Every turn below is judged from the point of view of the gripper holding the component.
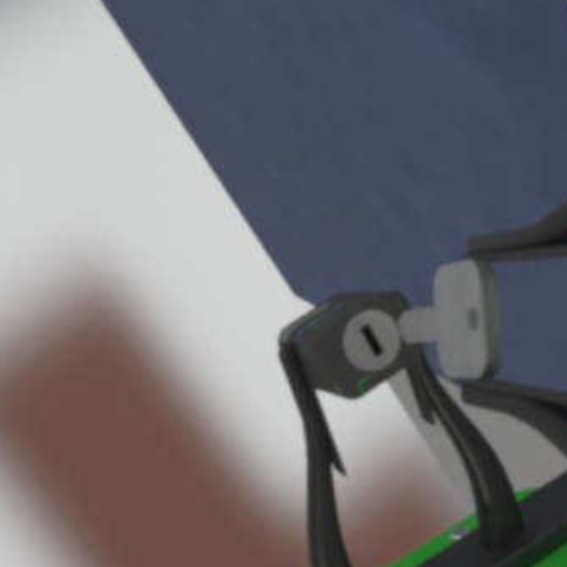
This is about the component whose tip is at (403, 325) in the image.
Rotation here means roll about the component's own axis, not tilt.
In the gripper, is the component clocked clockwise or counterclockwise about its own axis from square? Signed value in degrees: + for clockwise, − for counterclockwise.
-6
